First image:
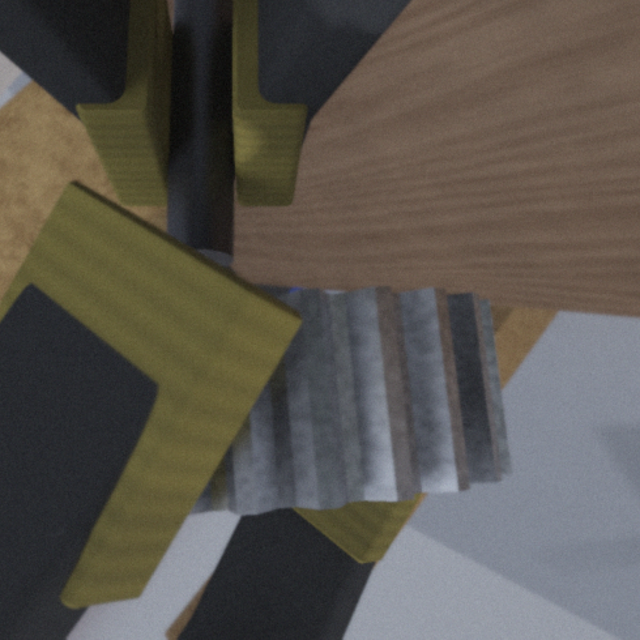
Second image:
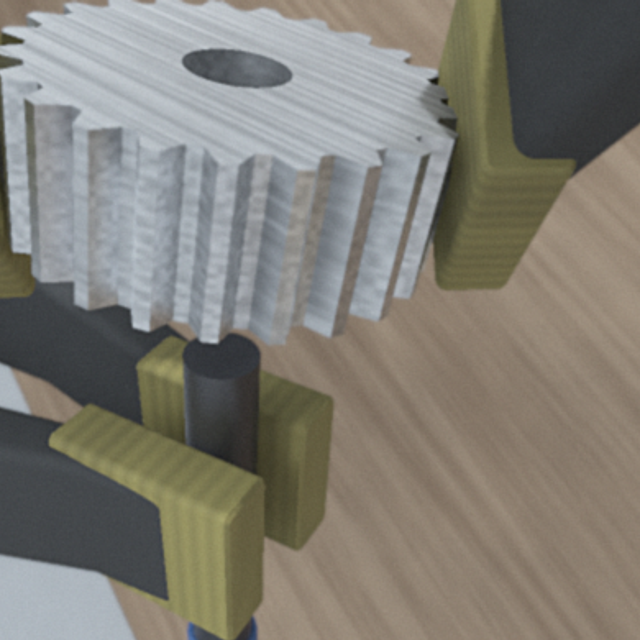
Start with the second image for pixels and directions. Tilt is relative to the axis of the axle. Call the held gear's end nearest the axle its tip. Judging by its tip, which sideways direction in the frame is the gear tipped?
Left
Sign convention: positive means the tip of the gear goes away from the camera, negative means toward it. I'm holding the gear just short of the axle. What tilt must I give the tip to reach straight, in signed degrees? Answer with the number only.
2
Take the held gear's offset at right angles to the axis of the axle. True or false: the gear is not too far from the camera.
False
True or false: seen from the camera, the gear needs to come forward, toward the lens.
True
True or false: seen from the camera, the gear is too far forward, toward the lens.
False
